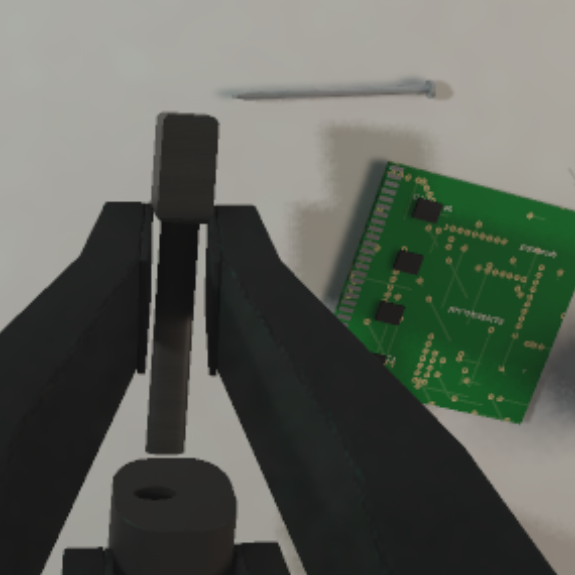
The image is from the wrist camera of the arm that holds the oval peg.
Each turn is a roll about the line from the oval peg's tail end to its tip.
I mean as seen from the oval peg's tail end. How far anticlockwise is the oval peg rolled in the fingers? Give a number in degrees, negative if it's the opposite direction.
8
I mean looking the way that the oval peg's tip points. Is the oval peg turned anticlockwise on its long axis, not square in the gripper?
yes
